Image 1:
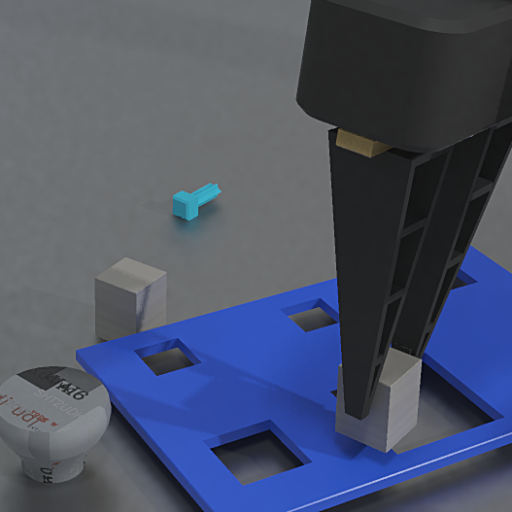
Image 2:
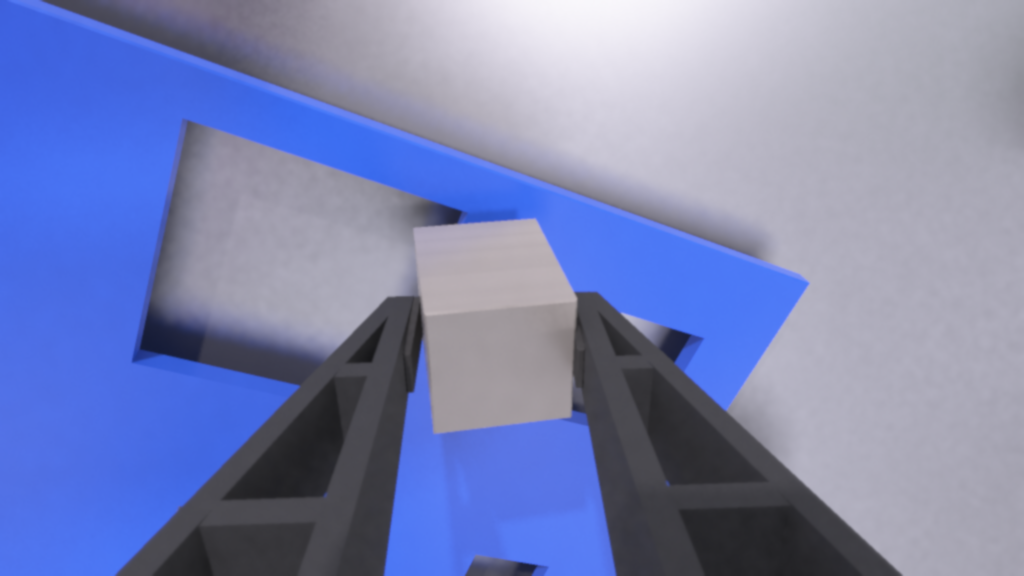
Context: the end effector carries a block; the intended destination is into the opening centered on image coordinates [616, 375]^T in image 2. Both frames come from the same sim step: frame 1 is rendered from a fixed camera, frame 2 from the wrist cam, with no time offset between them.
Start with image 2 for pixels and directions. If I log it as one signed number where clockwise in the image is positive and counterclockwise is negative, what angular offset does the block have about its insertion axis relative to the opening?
-23°
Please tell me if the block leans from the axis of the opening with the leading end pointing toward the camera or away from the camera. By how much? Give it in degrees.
toward, 1°
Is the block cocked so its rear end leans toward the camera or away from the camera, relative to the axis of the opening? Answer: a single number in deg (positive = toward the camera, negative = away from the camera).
-1
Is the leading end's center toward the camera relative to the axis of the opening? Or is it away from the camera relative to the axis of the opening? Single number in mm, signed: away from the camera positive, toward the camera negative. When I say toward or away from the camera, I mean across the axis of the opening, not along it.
-39
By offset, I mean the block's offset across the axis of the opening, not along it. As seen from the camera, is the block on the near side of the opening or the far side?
near
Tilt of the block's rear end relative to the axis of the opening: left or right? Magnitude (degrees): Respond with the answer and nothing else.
right, 1°
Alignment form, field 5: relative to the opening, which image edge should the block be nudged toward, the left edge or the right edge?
Right edge
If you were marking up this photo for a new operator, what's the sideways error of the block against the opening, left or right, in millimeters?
Left, 18 mm
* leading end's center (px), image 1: (375, 428)
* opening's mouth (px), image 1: (257, 451)
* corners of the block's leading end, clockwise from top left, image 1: (335, 431), (366, 404), (416, 425), (385, 453)
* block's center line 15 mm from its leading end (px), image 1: (378, 394)
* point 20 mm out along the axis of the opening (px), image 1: (259, 405)
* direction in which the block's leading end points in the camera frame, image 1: [0.02, 0.88, 0.48]
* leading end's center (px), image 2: (476, 276)
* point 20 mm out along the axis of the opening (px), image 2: (647, 436)
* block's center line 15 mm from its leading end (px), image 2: (489, 320)
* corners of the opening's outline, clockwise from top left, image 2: (586, 302), (704, 338), (643, 439), (530, 412)
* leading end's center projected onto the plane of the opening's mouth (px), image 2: (472, 259)
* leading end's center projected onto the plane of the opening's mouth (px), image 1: (374, 444)
